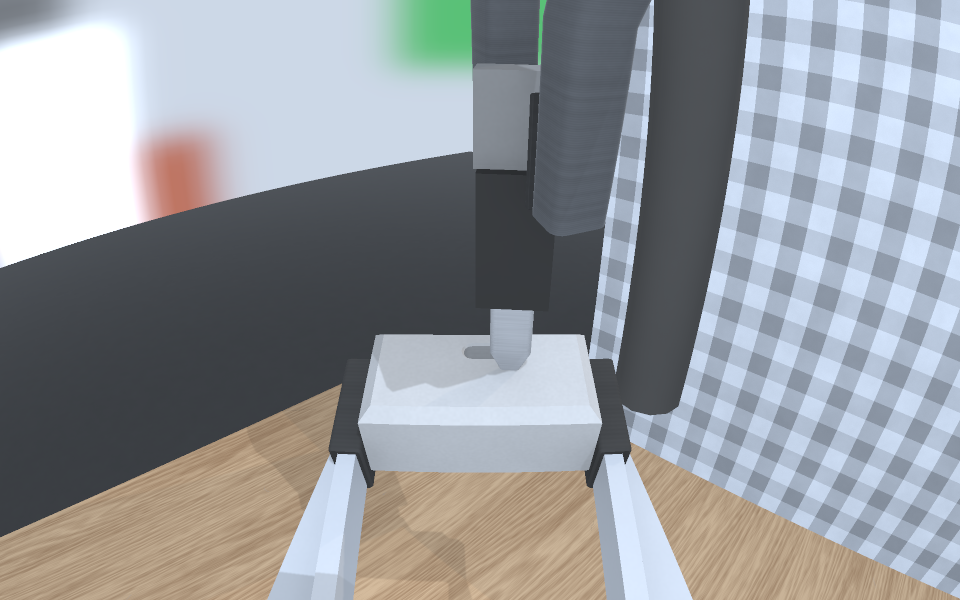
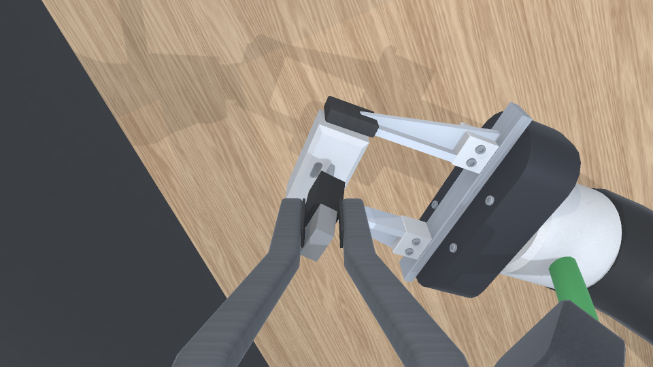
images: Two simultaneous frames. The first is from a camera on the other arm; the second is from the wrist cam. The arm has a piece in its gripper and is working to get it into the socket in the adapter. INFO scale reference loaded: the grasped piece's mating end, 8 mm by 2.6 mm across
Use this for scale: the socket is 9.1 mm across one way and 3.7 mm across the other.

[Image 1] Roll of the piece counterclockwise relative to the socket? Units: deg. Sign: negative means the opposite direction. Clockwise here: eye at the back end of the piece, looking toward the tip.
-5
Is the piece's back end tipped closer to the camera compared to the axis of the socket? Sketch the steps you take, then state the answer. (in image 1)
Tip at (509, 368)
50 mm back along its center line: (519, 112)
If it were straight, that would be at (520, 122)
The difference has a component of 11.5 px farther from the camera
At about 2.16 px/mm, that's 11.5 / 2.16 = 5.3 mm
Its back end leans asin(5.3 / 50) = 6° that way, so its tip points closer to the camera
Final answer: No
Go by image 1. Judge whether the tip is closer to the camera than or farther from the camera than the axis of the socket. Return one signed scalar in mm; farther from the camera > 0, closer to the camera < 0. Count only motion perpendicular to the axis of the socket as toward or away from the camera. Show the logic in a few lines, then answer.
Image 1: tip at (509, 368), socket at (485, 350)
Image 2: tip at (330, 167), socket at (316, 171)
Let g be the gap along the axis, d the offset away from image 1's camera, and s the offset to the right in image 1
s ≈ 4.9 mm
In image 1 it looks -3.4 mm out along the axis: 0.71 g + 0.7 d - 0.02 s = -3.4
In image 2 it looks 6.4 mm across the axis (right is positive): -0.92 d + 0.39 s = 6.4
Solving: g = 0.2 mm, d = -4.9 mm
Final answer: -4.9
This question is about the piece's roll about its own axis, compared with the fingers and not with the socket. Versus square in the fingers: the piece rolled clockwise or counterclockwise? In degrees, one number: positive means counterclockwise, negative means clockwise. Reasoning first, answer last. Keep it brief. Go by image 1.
Across its tip, its midline runs from (499, 367) to (519, 368)
Square in the fingers, that would run from (500, 370) to (518, 365)
So it's rolled about 26° clockwise
Final answer: -26
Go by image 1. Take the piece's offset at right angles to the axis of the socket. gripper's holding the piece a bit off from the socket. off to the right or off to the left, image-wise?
to the right
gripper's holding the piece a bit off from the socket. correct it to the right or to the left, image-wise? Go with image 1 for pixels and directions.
to the left
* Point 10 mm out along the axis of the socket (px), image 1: (486, 313)
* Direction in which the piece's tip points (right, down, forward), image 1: [0.00, 0.84, 0.54]
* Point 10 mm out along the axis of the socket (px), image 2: (316, 182)
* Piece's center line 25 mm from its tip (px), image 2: (325, 196)
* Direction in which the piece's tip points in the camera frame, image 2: [0.09, -0.52, 0.85]
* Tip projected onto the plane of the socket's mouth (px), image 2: (330, 166)
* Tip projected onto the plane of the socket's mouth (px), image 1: (509, 368)
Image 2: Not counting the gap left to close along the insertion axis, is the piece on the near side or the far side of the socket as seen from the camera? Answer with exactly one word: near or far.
near
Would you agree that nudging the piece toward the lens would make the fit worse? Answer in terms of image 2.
Yes
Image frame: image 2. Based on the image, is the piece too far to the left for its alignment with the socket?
No
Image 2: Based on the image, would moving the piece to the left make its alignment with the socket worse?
No
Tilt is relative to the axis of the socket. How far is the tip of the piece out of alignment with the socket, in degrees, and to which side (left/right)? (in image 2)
6 degrees, right
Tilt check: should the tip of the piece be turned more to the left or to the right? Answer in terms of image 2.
left
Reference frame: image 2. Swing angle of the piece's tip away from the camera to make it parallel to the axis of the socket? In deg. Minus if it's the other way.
-2
